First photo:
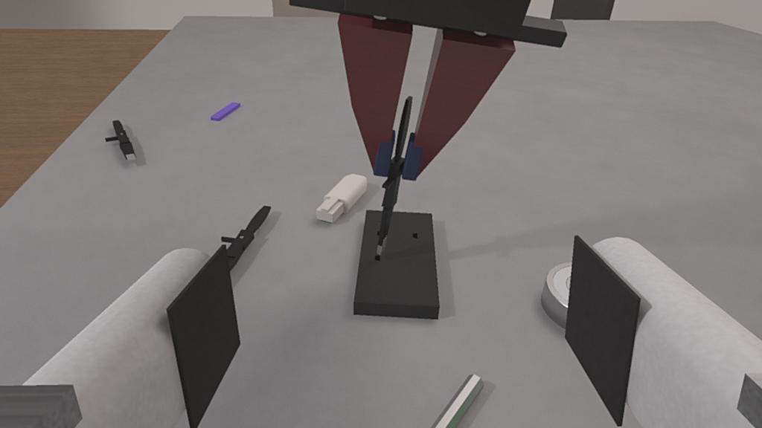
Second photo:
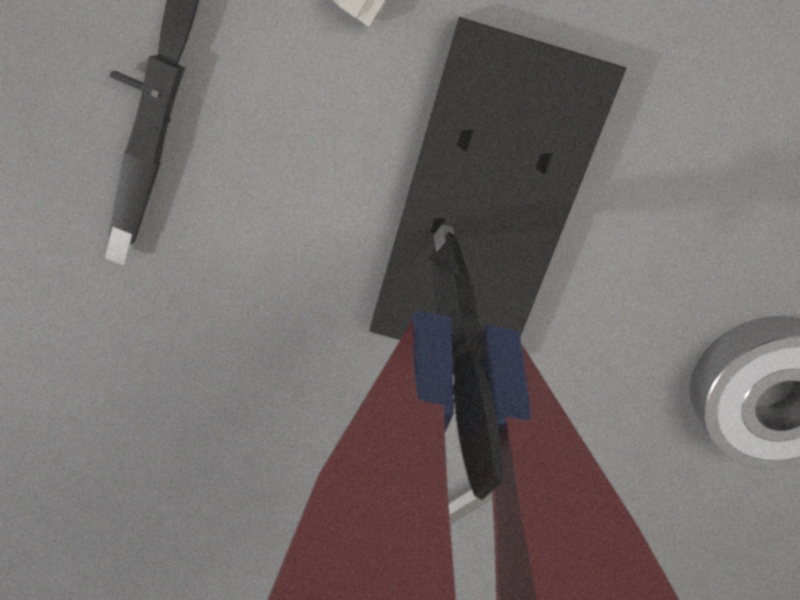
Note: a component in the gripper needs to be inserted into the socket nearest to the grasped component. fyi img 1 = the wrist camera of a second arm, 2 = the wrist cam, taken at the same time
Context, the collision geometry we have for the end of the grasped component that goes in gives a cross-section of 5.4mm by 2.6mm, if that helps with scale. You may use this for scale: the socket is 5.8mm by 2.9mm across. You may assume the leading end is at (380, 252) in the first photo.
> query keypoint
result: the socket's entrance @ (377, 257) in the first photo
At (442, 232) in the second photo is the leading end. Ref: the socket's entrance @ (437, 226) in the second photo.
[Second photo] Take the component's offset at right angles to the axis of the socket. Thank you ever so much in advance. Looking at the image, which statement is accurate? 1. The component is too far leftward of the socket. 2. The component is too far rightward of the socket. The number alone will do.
2

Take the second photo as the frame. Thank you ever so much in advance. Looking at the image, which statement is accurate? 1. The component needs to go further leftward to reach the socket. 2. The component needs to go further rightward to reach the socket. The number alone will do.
1

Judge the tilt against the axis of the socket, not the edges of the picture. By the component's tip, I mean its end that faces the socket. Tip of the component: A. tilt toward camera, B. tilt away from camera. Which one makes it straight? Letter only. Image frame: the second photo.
B

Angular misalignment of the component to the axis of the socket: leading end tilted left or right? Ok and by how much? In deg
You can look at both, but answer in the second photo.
Left, 4.8°

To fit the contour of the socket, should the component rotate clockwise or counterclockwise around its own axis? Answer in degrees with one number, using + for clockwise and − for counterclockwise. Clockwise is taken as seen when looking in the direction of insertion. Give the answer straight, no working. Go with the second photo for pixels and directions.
-20.2

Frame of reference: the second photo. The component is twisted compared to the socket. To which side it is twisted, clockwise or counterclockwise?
Clockwise
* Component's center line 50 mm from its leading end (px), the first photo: (395, 173)
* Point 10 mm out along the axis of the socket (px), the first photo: (378, 242)
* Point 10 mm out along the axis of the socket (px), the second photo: (436, 238)
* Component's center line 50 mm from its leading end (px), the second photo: (461, 339)
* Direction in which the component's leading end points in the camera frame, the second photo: [-0.02, -0.49, 0.87]
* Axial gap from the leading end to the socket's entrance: 3.9 mm
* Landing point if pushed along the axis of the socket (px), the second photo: (442, 227)
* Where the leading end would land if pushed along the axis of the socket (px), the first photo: (379, 258)
